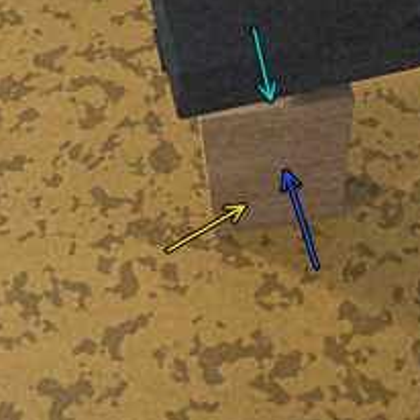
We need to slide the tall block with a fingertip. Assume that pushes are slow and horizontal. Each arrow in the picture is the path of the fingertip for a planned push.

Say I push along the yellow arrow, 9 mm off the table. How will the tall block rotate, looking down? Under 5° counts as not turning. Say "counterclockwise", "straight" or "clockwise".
straight
